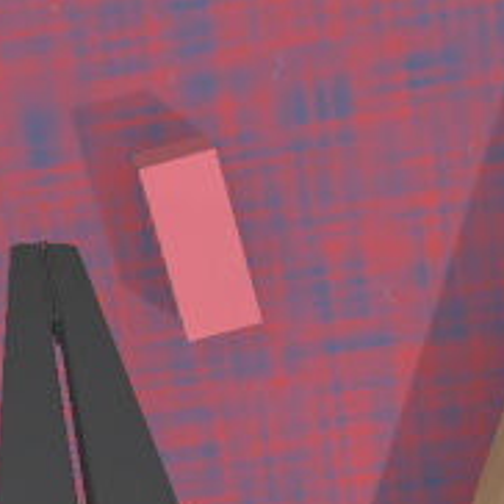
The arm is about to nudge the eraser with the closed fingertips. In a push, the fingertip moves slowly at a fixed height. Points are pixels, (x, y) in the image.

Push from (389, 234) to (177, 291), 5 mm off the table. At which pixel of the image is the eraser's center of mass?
(196, 237)

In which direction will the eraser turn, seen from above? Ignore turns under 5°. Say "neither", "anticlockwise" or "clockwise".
clockwise
